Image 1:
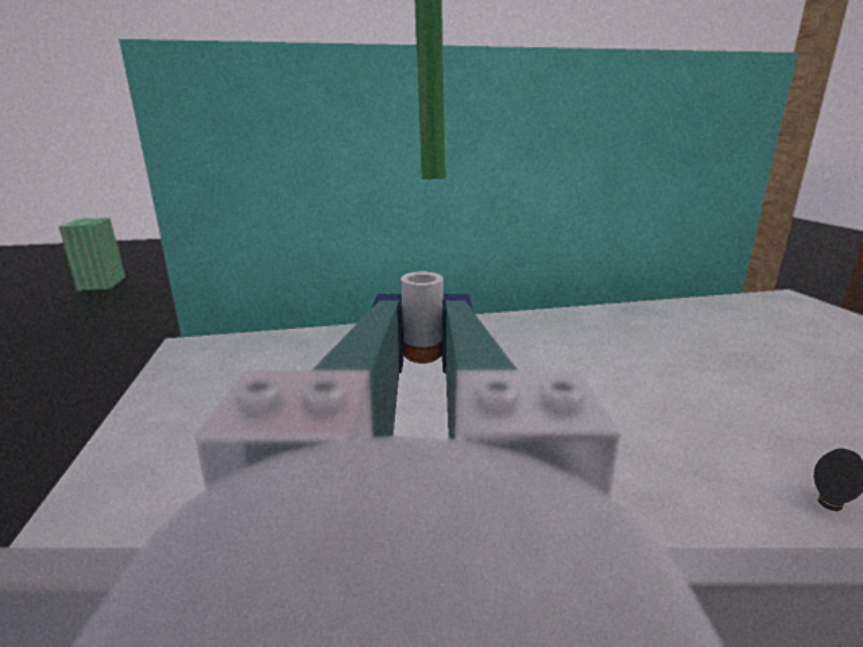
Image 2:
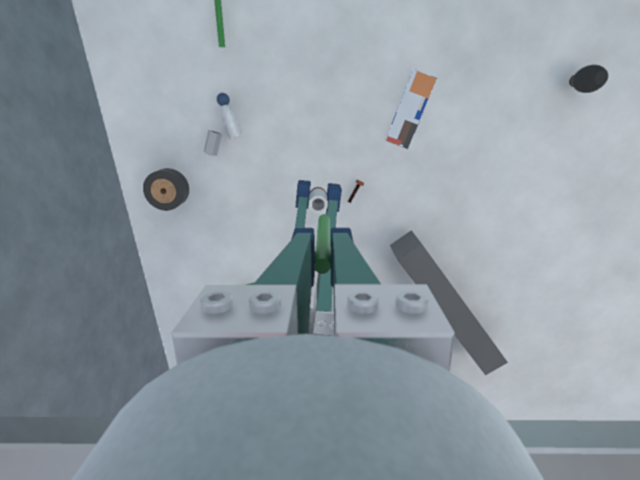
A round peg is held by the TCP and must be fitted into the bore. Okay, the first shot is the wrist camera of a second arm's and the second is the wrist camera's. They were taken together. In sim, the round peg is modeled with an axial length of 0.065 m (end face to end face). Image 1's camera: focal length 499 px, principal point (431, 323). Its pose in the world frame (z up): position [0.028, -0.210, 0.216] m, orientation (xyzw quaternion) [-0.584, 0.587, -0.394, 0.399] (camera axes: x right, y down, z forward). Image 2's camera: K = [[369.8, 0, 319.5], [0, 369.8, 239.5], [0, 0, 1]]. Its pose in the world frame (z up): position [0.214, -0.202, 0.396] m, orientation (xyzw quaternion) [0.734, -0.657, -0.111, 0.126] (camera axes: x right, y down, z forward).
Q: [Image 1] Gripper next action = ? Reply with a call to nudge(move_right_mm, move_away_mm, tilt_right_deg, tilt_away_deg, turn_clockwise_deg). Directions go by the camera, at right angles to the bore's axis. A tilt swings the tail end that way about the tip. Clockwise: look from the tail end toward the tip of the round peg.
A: nudge(-3.1, 0.3, 2, -3, 0)

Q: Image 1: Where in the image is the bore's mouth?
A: (422, 278)

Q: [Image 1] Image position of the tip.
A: (433, 178)

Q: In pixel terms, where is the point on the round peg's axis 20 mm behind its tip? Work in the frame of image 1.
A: (431, 90)

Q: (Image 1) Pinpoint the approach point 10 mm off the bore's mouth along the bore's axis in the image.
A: (421, 242)

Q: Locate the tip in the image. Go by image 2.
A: (324, 219)

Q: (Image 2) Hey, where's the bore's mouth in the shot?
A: (318, 204)

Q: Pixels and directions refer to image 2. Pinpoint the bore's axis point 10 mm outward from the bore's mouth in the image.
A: (318, 209)

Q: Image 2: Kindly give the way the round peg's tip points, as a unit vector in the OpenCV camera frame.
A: [0.02, -0.32, 0.95]

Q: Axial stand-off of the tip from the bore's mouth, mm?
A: 26.5 mm

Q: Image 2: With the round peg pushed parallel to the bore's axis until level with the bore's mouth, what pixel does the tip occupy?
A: (323, 205)

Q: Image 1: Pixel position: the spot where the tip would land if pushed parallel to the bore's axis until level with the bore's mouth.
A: (433, 278)
